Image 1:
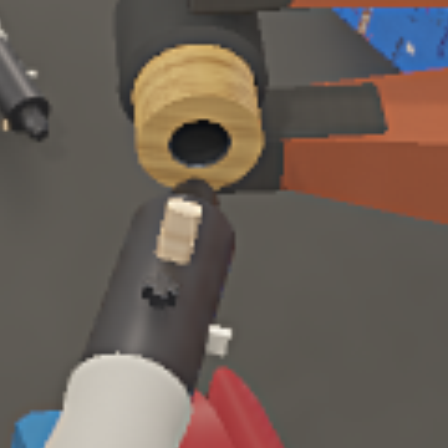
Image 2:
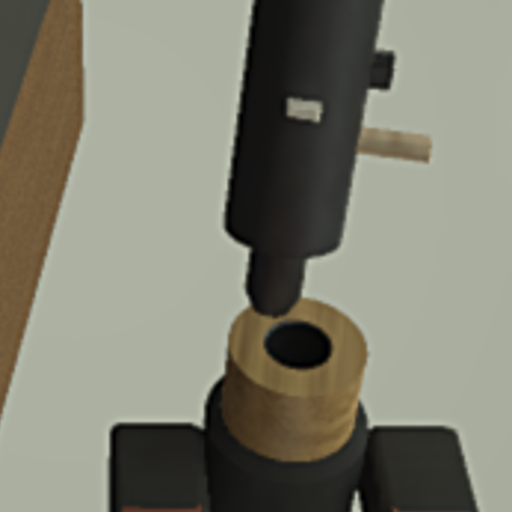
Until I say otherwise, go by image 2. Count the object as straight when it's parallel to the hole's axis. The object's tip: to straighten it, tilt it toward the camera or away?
Away, by 15°.
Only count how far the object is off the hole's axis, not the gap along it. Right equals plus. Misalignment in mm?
-3 mm
